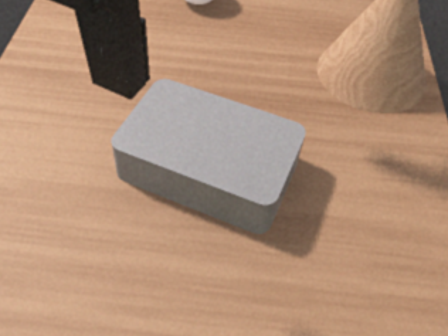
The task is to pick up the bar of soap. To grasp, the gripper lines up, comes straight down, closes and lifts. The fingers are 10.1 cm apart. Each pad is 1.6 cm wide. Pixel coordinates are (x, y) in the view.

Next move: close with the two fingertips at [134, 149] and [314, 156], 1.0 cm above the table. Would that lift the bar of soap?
No.
